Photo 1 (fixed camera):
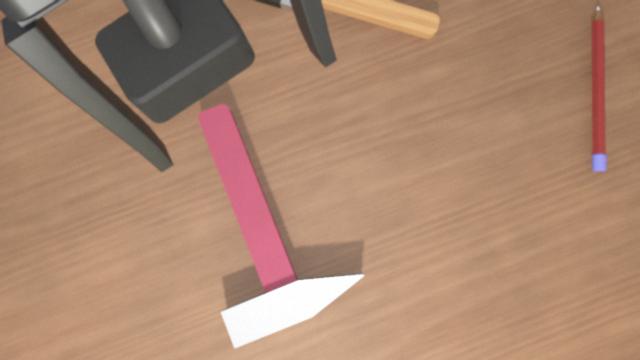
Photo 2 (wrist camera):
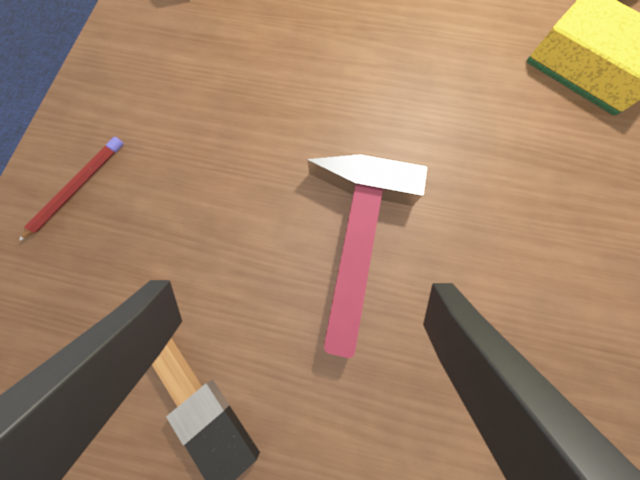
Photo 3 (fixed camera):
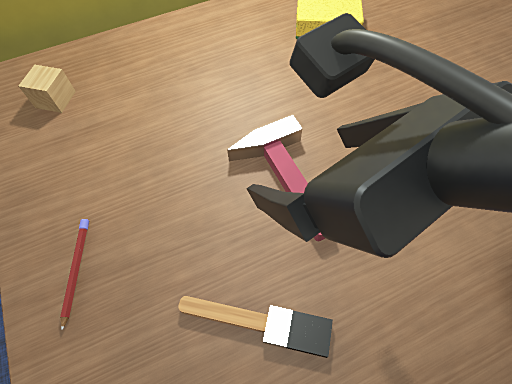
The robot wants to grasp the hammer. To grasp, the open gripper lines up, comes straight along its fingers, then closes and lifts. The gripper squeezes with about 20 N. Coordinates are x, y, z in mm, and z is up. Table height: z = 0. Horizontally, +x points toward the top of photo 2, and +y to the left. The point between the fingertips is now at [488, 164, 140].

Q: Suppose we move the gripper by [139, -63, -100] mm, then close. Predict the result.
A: The fingers miss it, and close on air.

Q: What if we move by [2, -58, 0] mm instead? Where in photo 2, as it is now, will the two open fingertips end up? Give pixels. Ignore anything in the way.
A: [314, 297] and [569, 300]

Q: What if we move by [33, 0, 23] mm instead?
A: [154, 207] and [442, 209]

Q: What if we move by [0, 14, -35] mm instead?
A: [185, 302] and [376, 305]

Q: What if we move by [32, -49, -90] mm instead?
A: [307, 261] and [442, 262]
